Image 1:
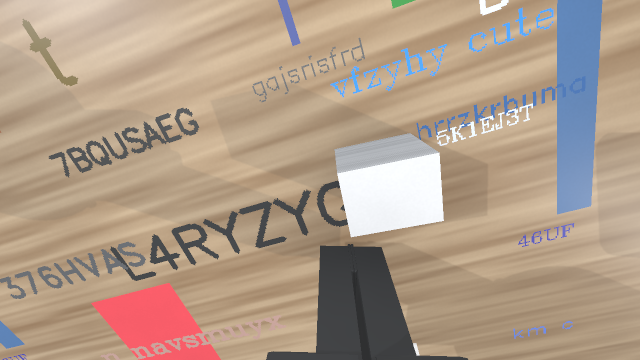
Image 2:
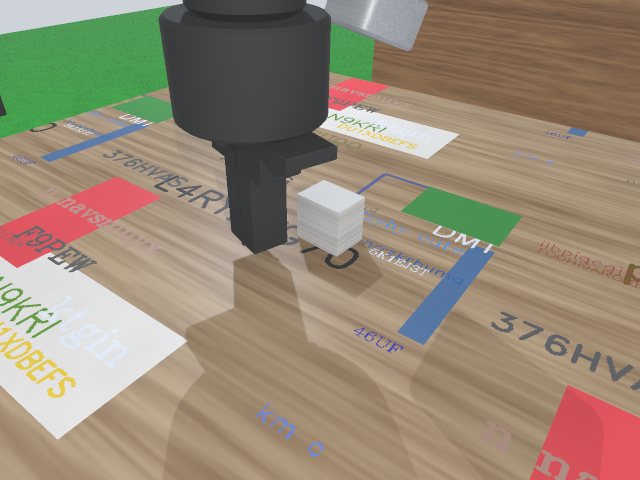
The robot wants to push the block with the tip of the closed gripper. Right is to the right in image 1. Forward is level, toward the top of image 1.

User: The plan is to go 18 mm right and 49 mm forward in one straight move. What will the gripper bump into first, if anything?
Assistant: The block
